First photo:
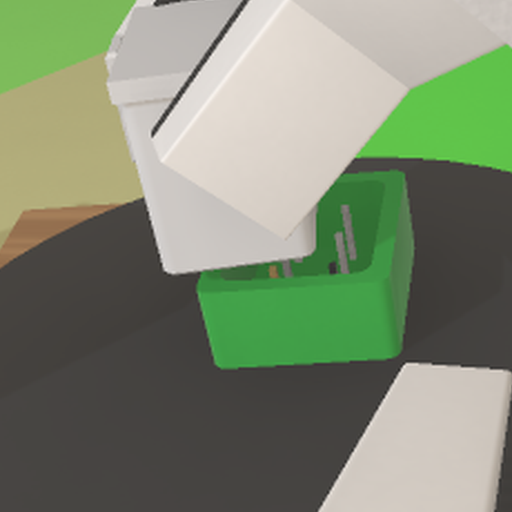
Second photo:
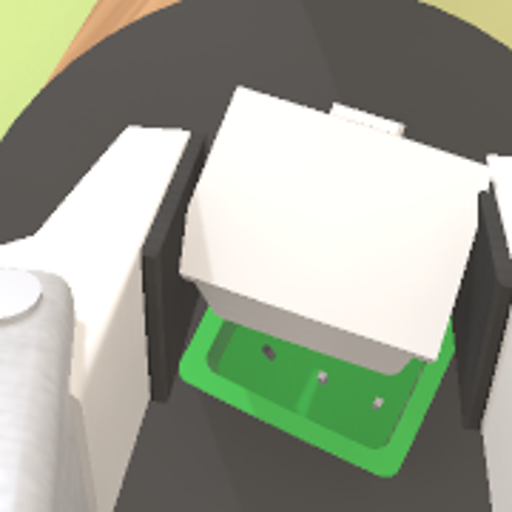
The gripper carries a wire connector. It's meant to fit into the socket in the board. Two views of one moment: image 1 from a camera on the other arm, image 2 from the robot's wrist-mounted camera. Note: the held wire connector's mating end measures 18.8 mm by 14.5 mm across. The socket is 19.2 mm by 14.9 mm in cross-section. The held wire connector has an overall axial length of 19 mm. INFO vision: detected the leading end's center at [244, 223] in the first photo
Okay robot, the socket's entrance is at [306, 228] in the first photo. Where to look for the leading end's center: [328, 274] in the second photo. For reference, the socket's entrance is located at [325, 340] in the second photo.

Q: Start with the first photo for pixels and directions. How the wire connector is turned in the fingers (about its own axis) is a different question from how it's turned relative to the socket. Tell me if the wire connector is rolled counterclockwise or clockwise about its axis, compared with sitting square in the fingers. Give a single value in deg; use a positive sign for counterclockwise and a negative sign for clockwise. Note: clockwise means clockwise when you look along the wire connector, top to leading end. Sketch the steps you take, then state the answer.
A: Across its leading end, its midline runs from [172, 233] to [317, 214]
Square in the fingers, that would run from [172, 240] to [315, 206]
So it's rolled about 14° clockwise
Answer: -14
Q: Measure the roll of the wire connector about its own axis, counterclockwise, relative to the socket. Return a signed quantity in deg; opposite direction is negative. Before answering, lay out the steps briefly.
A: Across its leading end, its midline runs from [172, 233] to [317, 214]
Matched to the socket, that would run from [173, 229] to [316, 218]
So it's rolled about 7° counterclockwise
Answer: +7
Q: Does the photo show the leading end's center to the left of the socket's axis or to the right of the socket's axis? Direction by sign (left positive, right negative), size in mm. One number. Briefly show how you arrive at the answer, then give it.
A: Leading end at [244, 223], socket at [306, 228]
Gap along the axis ≈ 2.2 mm
Pushed straight in, it lands at [249, 243]
Its miss has a component of 58.9 px left
Scale that way ≈ 9.98 px/mm
Offset = 58.9 / 9.98 = 5.9 mm
Answer: +5.9
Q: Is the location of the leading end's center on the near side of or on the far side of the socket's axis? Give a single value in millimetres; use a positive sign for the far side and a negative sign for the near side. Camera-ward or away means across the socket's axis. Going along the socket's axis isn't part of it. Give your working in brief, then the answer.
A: Leading end at [244, 223], socket at [306, 228]
Gap along the axis ≈ 2.2 mm
Pushed straight in, it lands at [249, 243]
Its miss has a component of 4.4 px to the near side
Scale that way ≈ 4.68 px/mm
Offset = 4.4 / 4.68 = 0.9 mm
Answer: -0.9
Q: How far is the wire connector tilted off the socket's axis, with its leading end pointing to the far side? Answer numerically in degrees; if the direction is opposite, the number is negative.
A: -2
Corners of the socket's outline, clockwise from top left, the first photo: [248, 189], [386, 179], [370, 272], [217, 282]
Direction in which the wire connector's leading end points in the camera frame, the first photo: [0.11, 0.80, 0.59]
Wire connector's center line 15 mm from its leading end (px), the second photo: [331, 232]
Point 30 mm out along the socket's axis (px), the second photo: [314, 269]
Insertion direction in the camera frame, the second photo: [0.07, 0.30, 0.95]
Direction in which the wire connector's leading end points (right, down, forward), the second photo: [0.03, 0.30, 0.95]
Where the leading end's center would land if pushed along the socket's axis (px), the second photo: [328, 279]
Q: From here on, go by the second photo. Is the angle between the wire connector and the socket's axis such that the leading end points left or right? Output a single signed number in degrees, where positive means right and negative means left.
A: -2
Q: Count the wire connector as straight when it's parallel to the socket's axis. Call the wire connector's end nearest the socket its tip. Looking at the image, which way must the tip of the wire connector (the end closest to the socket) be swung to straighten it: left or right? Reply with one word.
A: right
